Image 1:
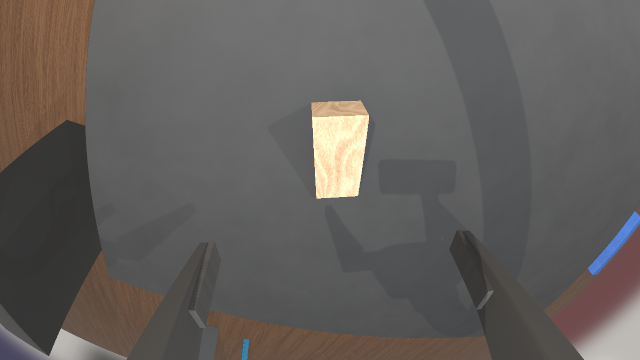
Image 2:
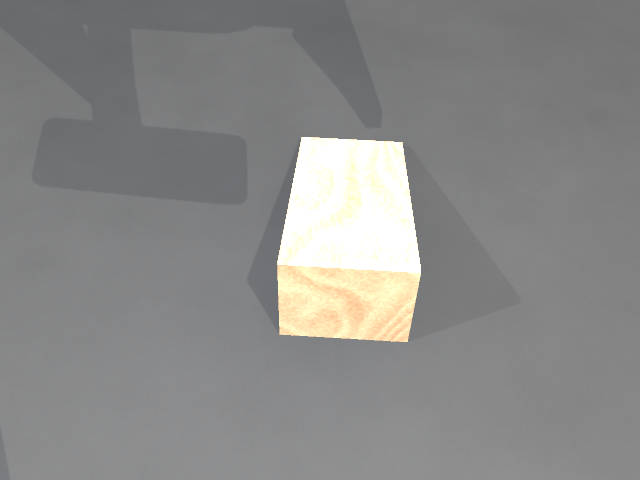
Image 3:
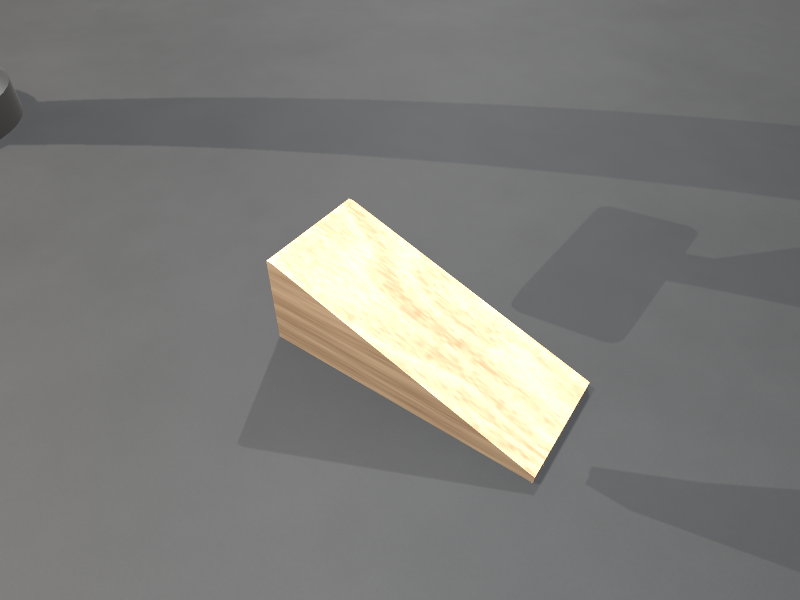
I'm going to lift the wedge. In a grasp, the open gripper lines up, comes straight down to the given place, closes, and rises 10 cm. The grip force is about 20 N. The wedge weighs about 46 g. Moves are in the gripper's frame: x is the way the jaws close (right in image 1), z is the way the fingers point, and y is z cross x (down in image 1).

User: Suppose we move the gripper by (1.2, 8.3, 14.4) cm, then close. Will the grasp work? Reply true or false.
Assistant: false
